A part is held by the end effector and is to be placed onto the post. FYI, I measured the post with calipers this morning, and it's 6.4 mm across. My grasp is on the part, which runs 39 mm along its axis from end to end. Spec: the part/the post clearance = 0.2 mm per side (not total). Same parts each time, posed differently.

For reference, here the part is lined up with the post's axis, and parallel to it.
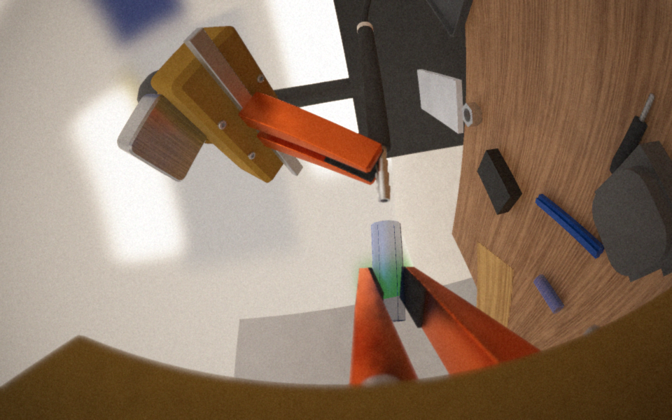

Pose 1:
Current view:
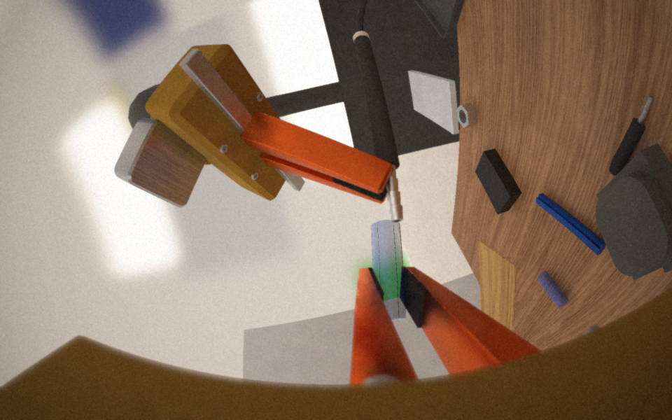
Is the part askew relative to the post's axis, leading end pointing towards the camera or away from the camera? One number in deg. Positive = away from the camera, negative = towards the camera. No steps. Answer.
7.1
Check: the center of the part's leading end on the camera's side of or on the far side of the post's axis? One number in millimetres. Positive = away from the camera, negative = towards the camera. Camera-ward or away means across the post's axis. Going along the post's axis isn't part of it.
-1.4

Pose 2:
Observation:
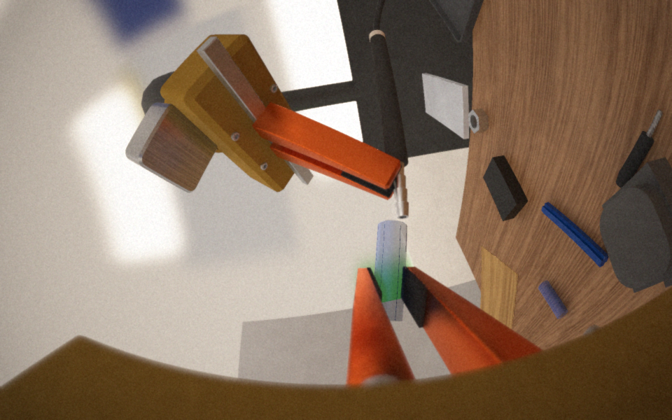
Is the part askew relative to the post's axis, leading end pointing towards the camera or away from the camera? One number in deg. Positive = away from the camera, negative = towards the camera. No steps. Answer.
3.8
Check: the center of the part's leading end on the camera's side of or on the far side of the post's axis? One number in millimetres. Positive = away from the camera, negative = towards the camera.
-3.0

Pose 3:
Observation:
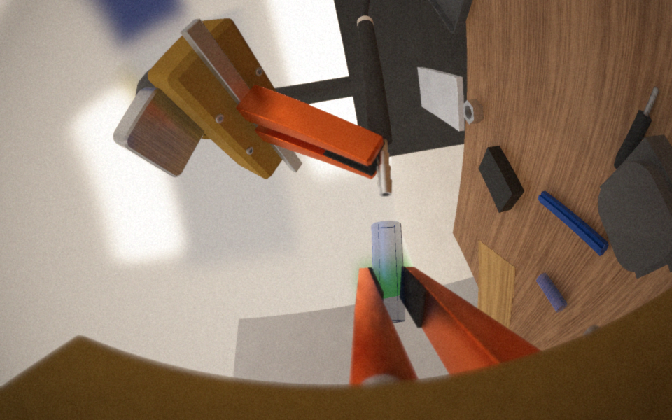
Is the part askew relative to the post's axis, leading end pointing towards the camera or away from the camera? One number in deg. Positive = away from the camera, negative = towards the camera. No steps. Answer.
-1.8
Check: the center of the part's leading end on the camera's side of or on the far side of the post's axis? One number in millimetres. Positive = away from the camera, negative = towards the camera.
3.7
